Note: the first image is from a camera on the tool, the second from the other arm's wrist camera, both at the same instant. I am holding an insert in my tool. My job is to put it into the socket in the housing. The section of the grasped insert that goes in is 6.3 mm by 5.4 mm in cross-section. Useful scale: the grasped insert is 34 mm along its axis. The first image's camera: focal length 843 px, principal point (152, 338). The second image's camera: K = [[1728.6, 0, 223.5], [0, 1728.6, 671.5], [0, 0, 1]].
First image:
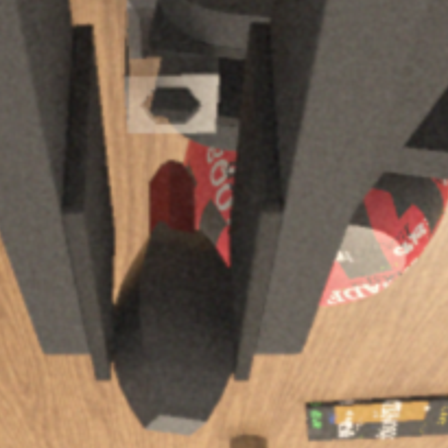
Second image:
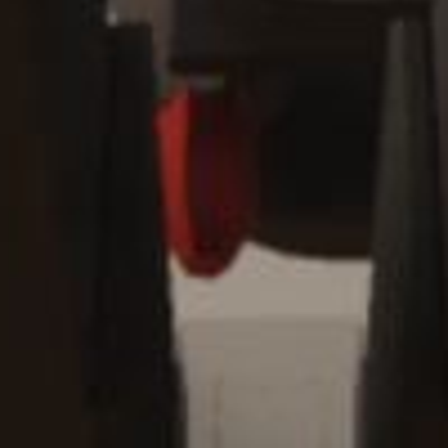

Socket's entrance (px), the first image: (171, 105)
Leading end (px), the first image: (172, 166)
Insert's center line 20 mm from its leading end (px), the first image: (174, 307)
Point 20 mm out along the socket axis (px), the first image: (171, 242)
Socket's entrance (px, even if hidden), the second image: (270, 363)
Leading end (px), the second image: (204, 267)
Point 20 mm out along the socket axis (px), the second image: (271, 72)
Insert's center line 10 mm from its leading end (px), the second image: (207, 122)
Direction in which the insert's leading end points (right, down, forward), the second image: [-0.02, 0.96, -0.29]
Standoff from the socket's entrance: 6.3 mm
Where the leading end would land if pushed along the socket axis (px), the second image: (203, 362)
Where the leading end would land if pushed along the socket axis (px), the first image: (172, 127)
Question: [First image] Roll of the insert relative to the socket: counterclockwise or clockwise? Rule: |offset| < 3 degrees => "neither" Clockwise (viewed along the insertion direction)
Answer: Clockwise
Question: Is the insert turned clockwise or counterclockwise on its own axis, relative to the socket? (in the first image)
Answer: Clockwise
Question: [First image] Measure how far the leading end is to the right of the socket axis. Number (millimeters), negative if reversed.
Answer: +0.1
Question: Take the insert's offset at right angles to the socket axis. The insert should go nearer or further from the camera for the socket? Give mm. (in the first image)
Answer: Nearer, 4.0 mm.
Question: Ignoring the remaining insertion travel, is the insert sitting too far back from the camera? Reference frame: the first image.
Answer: Yes.
